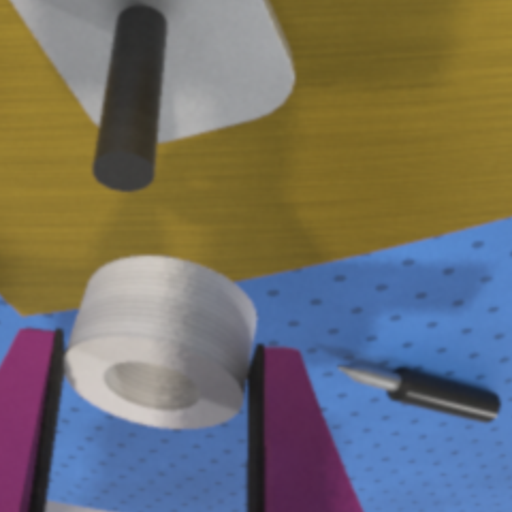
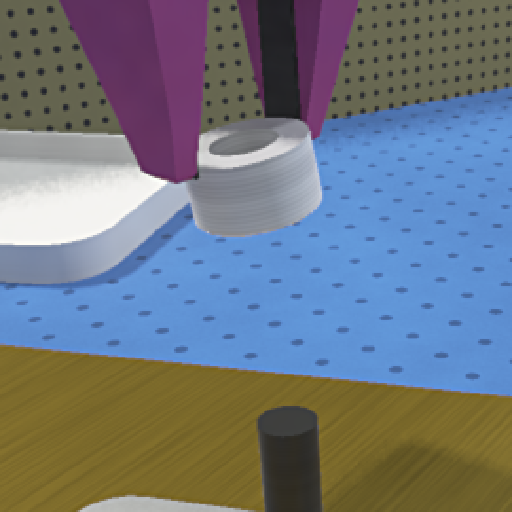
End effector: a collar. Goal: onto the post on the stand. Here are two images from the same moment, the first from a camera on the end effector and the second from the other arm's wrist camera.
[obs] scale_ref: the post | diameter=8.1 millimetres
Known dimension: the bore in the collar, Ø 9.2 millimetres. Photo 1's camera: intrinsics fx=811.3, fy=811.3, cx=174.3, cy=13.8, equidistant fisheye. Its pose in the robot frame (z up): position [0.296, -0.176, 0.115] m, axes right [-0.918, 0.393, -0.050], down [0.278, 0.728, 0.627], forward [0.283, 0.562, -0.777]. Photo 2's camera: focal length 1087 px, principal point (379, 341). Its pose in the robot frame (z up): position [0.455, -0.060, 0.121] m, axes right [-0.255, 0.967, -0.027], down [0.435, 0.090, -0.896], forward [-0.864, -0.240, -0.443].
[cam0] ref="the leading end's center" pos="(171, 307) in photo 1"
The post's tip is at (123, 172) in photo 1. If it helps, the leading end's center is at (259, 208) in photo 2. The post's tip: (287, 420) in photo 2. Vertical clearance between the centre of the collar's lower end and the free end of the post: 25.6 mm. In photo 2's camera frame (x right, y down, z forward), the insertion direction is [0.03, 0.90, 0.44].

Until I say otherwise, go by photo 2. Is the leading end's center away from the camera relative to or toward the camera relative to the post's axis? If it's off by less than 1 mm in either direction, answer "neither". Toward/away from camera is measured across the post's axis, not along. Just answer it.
away
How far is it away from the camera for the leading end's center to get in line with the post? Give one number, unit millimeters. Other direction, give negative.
-12.2
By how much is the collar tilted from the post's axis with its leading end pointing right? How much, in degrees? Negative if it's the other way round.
8
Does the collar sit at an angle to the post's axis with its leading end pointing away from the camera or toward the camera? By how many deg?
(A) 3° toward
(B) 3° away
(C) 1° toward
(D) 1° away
B
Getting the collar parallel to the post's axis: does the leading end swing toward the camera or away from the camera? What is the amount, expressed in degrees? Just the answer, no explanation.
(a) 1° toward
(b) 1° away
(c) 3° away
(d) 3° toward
d
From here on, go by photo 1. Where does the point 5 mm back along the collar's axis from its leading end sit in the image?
(161, 348)
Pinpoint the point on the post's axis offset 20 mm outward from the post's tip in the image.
(107, 304)
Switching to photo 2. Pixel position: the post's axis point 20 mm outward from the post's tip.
(276, 282)
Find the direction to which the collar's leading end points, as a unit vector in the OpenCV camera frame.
[0.16, 0.85, 0.50]
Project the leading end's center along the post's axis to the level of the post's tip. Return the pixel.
(273, 378)
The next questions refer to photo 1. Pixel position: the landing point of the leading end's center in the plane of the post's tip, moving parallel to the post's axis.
(182, 123)
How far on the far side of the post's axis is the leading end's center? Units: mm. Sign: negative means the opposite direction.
-10.3
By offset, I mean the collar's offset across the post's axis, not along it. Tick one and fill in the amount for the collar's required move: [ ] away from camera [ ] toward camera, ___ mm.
Away from camera, 10.3 mm
